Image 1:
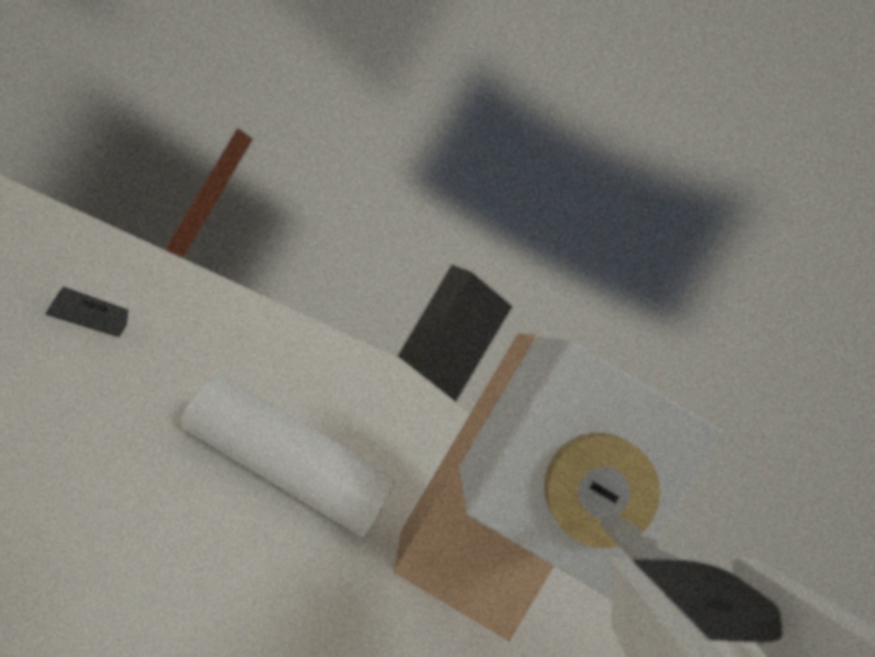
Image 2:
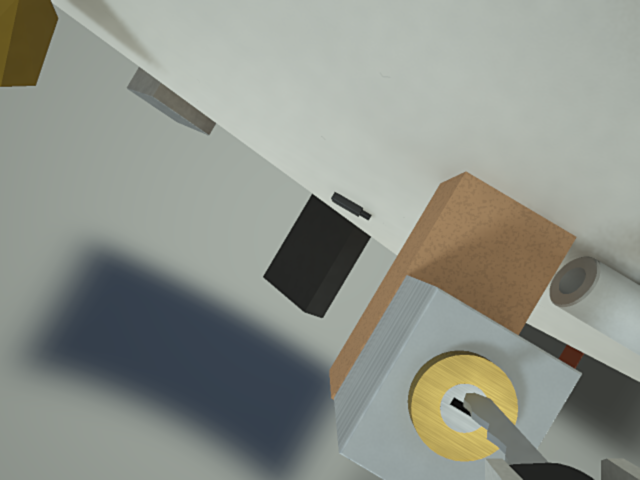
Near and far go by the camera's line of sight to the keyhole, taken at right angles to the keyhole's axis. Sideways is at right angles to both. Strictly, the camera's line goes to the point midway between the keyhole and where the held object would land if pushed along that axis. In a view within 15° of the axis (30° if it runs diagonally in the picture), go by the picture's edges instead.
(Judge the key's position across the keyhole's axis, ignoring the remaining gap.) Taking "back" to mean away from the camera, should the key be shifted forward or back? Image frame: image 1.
forward

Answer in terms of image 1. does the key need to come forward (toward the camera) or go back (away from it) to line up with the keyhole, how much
forward, 3.8 mm

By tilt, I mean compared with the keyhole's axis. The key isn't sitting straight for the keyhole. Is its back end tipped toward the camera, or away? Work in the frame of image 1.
Toward

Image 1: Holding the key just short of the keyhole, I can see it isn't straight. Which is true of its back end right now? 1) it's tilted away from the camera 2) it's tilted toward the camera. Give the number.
2

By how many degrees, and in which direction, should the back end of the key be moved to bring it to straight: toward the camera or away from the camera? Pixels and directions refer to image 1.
8°, away from the camera

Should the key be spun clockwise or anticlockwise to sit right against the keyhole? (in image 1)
clockwise

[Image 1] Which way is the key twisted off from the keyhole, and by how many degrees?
Counterclockwise, 31°

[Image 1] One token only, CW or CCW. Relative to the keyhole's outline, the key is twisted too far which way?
CCW
